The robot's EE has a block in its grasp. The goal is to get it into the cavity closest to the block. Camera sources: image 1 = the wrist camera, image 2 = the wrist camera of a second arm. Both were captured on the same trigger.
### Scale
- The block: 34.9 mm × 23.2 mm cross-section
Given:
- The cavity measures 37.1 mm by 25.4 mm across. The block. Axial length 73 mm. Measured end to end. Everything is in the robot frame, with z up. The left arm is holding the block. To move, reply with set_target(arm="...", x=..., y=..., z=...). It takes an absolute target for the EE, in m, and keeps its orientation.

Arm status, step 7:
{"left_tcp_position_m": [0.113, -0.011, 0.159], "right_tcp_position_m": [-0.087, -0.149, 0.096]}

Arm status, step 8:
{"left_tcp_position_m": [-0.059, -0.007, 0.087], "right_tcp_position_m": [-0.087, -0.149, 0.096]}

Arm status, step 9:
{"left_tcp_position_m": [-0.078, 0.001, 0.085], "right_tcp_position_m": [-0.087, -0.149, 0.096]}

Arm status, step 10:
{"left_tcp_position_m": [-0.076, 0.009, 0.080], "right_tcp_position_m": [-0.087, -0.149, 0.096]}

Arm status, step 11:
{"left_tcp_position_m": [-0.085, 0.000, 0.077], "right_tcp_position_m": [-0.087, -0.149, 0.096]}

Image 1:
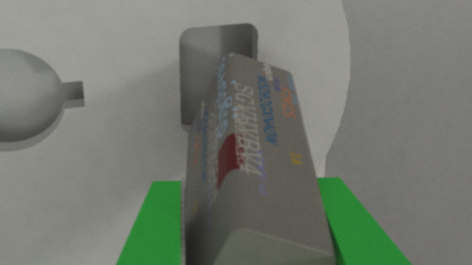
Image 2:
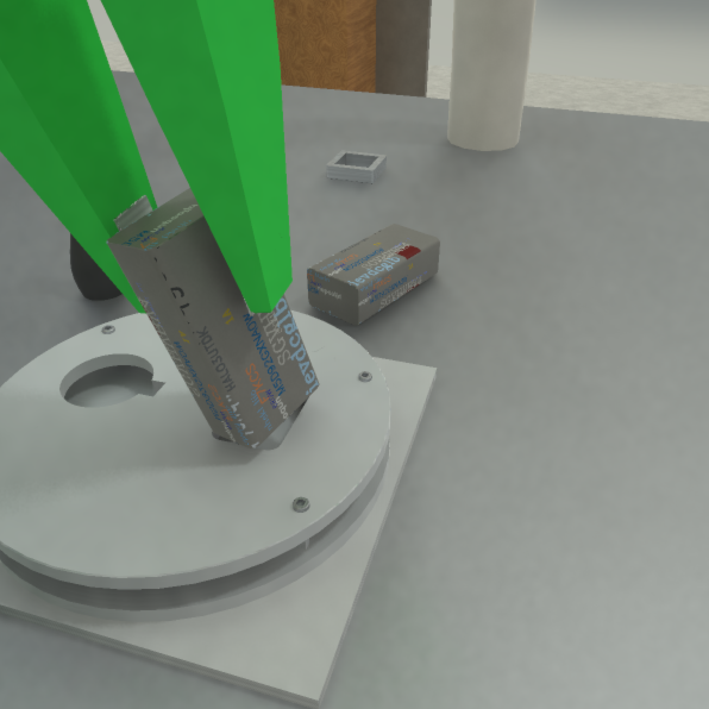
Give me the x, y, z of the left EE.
[-0.085, 0.000, 0.077]
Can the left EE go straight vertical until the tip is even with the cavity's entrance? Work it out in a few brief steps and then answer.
Now at [-0.085, 0.000, 0.077]
Move by [0.000, 0.000, -0.008]
x: -0.085 + 0.000 = -0.085
y: 0.000 + 0.000 = 0.000
z: 0.077 - 0.008 = 0.069
So: set_target(arm="left", x=-0.085, y=0.000, z=0.069)
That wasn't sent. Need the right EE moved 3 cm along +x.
set_target(arm="right", x=-0.057, y=-0.149, z=0.096)
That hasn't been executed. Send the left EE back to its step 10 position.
set_target(arm="left", x=-0.076, y=0.009, z=0.080)
